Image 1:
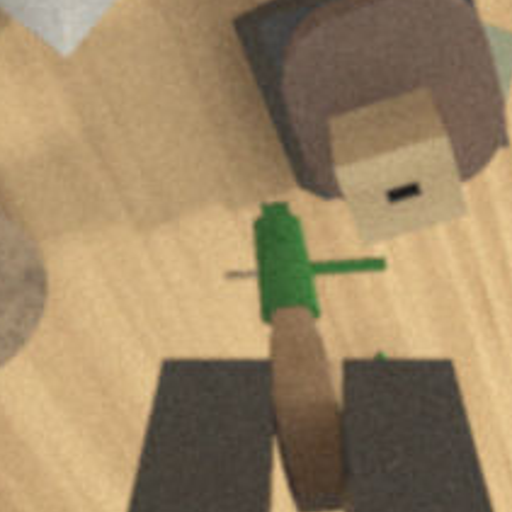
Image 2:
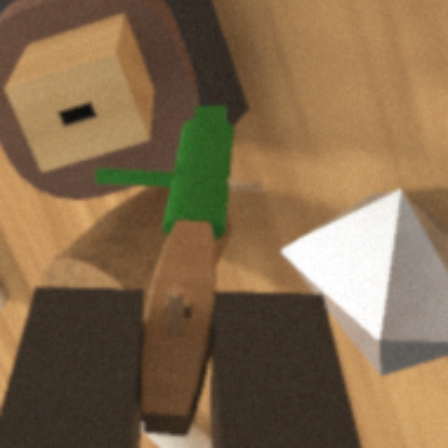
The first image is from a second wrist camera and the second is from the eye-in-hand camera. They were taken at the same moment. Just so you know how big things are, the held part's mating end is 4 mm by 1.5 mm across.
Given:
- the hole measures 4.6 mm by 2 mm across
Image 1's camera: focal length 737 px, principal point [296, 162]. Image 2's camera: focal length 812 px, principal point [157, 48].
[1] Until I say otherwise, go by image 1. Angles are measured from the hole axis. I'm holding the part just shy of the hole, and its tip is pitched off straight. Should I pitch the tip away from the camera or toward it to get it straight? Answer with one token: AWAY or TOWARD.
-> TOWARD
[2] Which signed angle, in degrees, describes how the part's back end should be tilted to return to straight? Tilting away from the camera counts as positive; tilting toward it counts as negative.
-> +3°
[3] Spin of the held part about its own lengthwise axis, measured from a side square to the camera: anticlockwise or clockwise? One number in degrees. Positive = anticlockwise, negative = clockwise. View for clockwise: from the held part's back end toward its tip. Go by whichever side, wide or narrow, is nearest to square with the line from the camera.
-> -6
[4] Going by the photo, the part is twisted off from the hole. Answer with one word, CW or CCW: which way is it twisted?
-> CW
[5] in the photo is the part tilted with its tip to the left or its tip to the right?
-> left
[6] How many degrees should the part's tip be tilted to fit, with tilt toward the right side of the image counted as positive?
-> 6°
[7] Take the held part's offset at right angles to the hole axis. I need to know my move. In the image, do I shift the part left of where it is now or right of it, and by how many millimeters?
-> Right of it, 18.3 mm
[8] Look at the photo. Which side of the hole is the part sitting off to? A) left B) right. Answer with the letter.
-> A
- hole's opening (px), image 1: [403, 192]
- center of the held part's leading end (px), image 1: [274, 206]
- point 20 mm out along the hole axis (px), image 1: [425, 276]
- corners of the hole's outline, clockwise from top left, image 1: [385, 191], [416, 182], [420, 194], [389, 203]
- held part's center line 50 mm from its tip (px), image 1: [317, 489]
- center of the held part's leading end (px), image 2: [211, 110]
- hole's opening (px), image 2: [77, 114]
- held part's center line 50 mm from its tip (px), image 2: [167, 410]
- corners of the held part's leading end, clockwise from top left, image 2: [196, 105], [226, 106], [226, 116], [196, 114]
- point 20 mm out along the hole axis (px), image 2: [55, 187]
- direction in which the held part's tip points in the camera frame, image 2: [0.13, -0.40, 0.91]
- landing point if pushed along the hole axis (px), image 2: [211, 106]
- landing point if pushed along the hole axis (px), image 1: [274, 201]
